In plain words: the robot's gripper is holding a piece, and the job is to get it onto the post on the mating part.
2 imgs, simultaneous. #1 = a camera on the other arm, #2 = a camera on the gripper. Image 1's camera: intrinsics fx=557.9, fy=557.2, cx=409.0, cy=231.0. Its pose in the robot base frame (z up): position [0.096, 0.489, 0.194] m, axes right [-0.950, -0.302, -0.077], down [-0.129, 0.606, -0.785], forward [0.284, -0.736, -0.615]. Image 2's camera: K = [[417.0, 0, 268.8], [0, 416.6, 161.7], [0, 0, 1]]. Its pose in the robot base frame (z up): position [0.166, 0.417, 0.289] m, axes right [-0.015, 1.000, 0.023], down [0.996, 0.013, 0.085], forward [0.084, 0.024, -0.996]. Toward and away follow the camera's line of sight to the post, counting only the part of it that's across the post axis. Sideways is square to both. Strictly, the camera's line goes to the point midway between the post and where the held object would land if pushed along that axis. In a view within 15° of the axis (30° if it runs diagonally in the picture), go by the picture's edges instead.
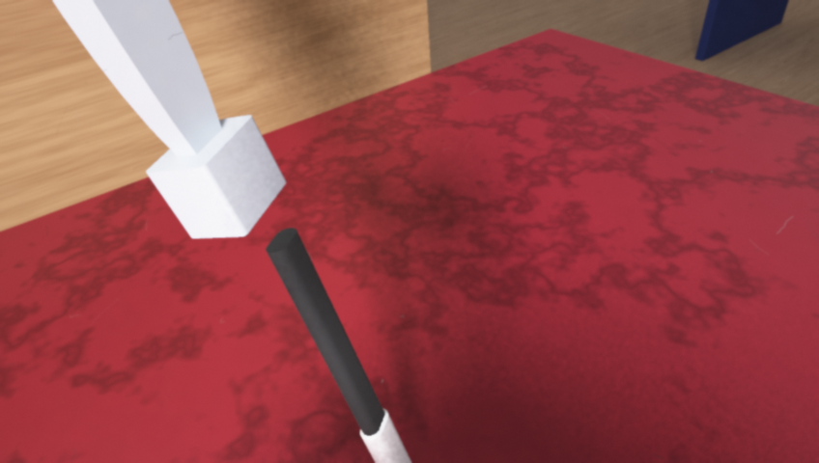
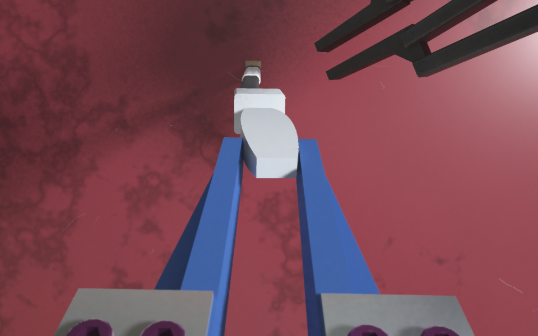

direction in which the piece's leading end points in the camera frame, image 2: [-0.08, -0.29, 0.95]
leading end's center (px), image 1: [240, 209]
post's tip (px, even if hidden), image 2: [247, 96]
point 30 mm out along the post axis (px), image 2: [244, 109]
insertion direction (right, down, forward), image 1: [0.27, 0.79, 0.54]
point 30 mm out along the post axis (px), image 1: [214, 108]
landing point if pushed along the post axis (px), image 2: [257, 102]
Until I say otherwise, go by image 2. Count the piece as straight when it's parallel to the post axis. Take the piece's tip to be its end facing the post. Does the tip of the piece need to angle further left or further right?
Further right
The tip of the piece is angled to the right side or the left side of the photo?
It is angled to the left side.
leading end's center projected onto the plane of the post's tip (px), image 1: [263, 252]
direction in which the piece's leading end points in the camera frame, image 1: [0.29, 0.76, 0.59]
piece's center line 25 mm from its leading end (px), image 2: [261, 119]
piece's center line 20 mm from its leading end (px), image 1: [186, 120]
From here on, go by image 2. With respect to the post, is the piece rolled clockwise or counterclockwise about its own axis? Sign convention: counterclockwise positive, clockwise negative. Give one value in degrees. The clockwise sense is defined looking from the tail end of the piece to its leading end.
-0.4
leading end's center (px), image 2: [257, 106]
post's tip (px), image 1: [281, 240]
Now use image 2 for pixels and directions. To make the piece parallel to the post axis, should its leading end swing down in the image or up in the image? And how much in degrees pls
0.2° down
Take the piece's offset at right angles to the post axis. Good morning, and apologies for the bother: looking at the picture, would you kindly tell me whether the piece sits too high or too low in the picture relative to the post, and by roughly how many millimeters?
Too low, by 2 mm
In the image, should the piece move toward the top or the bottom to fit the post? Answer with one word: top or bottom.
top
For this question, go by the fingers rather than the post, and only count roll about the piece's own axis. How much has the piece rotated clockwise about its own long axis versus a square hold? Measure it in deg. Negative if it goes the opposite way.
0.5
